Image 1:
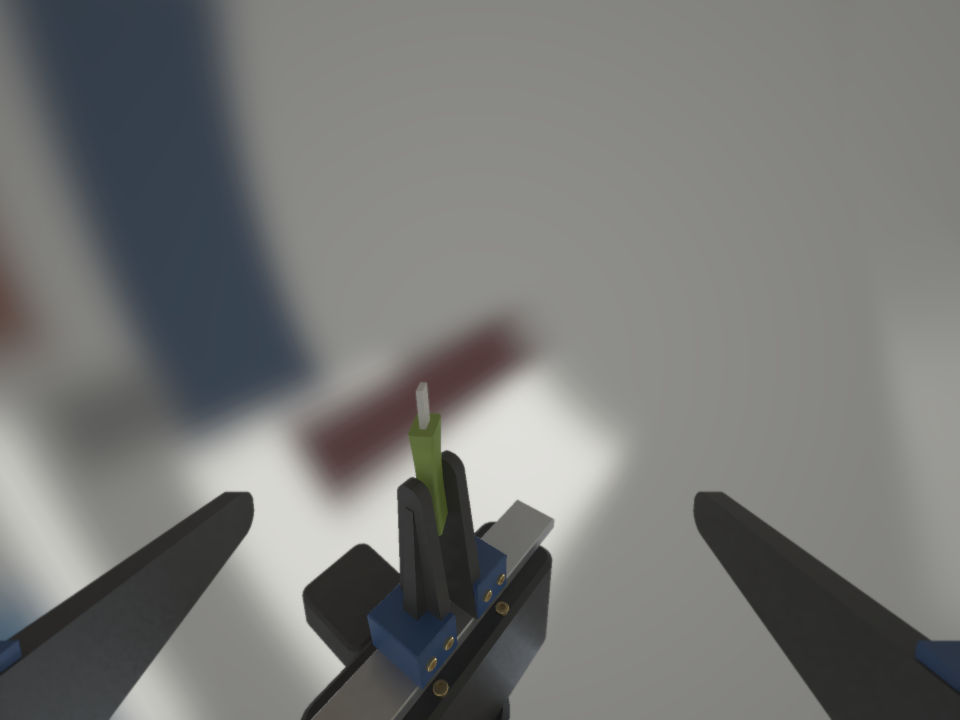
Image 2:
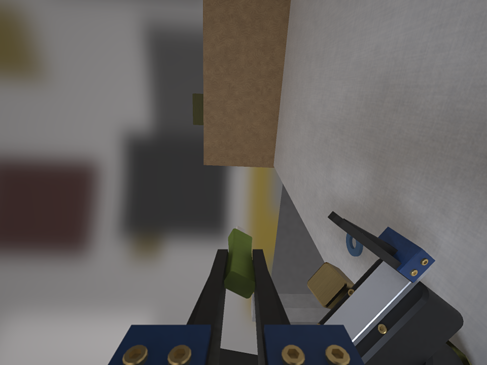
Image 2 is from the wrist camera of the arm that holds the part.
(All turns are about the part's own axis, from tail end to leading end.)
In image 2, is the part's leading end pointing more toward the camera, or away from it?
away
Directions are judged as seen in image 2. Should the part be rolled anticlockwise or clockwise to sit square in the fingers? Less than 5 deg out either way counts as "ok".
anticlockwise
